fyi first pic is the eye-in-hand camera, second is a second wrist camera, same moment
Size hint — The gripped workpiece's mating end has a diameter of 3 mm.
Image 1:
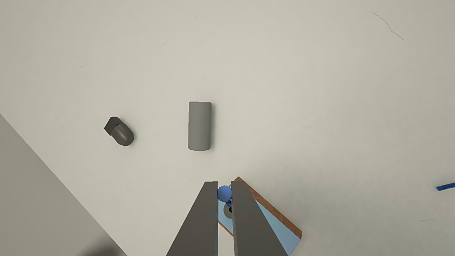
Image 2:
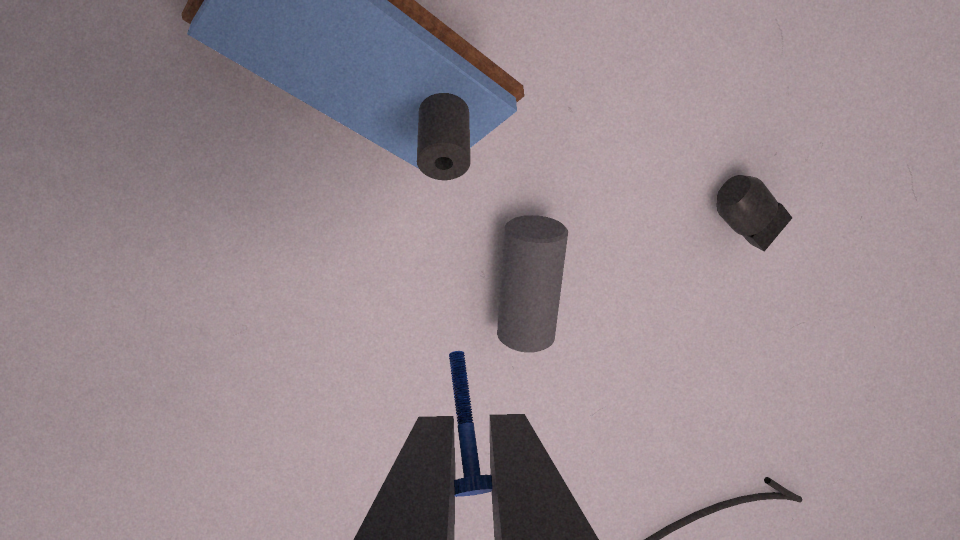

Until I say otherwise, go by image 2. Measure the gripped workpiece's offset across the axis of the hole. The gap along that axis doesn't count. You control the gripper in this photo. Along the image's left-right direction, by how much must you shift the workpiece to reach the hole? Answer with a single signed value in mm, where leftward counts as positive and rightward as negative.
+3 mm
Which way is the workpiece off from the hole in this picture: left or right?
right
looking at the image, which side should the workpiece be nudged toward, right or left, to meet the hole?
left
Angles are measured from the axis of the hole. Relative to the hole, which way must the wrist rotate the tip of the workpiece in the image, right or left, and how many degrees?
Right, 7 degrees
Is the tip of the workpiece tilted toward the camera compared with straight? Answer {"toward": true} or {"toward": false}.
{"toward": true}
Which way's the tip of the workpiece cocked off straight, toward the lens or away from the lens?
Toward
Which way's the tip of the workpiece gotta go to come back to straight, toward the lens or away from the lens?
Away
